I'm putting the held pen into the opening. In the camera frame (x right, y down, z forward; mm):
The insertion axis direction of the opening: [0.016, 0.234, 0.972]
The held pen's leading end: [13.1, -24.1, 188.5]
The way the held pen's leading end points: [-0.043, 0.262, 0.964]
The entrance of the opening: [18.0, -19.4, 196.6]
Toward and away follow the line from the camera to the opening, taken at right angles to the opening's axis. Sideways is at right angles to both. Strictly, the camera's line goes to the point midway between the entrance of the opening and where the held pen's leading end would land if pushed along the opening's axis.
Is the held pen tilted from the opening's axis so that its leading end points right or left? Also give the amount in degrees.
3 degrees left

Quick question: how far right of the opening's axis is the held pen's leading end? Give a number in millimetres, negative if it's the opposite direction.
-5.2

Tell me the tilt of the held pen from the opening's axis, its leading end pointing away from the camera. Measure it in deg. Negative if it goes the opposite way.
-2

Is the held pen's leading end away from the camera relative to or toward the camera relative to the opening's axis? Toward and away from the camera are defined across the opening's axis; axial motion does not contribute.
away
